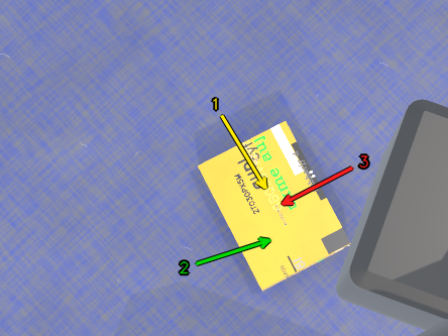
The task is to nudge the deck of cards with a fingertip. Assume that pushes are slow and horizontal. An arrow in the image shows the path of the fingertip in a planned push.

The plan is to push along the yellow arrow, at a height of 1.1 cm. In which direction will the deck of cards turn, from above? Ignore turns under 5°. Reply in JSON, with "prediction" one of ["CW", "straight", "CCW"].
{"prediction": "straight"}
